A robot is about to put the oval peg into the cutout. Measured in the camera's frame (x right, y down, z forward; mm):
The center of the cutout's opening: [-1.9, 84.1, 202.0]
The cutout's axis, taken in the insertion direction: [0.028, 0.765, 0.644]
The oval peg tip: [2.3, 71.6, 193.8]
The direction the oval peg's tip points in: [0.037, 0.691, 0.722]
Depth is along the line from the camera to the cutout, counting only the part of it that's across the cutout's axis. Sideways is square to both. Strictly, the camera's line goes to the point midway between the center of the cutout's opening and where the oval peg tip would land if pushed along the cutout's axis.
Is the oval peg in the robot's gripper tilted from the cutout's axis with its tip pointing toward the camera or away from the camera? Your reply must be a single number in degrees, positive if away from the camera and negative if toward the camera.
6
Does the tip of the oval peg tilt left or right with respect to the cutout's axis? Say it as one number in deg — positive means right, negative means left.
1
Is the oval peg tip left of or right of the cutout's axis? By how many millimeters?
5 mm right
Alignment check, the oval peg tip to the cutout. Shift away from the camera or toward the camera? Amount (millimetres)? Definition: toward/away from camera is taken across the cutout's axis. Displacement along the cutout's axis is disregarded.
2 mm toward
